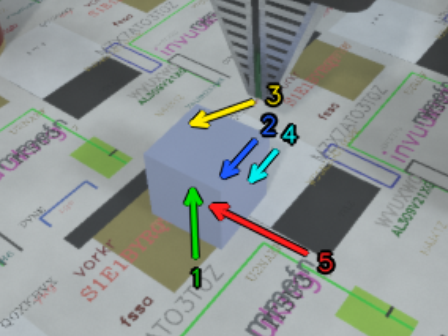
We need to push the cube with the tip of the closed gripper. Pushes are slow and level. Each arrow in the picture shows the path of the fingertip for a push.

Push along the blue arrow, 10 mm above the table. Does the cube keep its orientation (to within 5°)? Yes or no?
Yes
